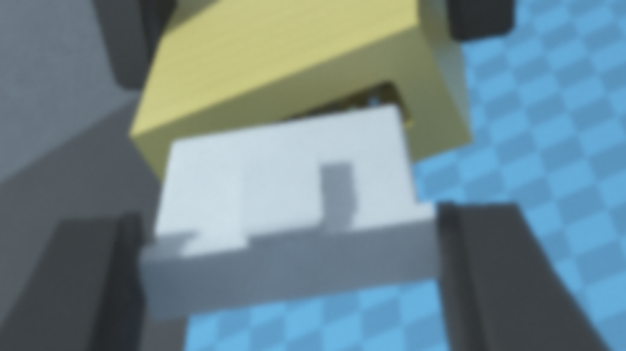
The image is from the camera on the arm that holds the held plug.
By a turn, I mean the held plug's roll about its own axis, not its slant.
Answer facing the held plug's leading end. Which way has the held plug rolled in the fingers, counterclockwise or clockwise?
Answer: Clockwise

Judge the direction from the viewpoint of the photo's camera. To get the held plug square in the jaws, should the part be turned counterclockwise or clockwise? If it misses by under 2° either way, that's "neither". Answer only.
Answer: Clockwise

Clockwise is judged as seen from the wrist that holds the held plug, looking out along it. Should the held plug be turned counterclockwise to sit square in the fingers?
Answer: No
